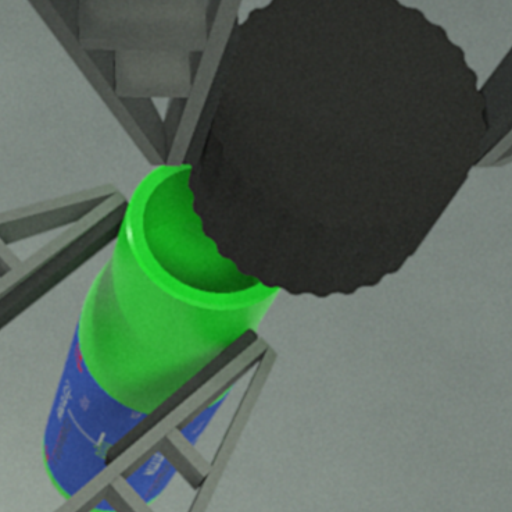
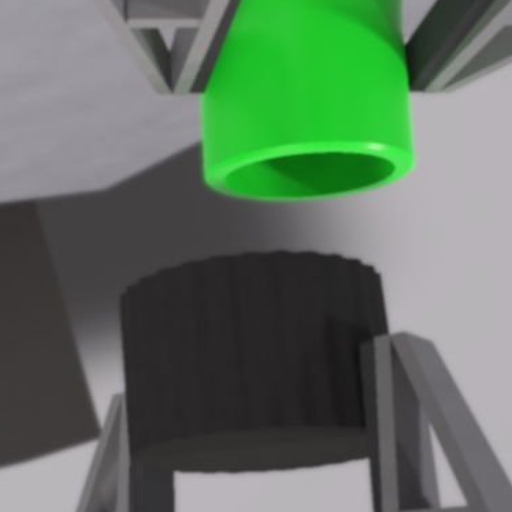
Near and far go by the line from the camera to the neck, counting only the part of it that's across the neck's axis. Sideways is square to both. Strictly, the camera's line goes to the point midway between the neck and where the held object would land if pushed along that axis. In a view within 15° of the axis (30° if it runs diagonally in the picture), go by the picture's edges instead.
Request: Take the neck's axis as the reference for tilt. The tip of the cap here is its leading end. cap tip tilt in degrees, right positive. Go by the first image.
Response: 4
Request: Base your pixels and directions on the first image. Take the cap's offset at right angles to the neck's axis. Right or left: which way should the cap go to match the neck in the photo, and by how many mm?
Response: Left, 8.4 mm
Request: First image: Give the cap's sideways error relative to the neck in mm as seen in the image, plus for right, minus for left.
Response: +8.4 mm
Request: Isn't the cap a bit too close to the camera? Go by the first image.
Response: No
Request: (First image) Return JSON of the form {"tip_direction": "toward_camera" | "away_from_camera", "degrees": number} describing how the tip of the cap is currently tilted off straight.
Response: {"tip_direction": "away_from_camera", "degrees": 7}
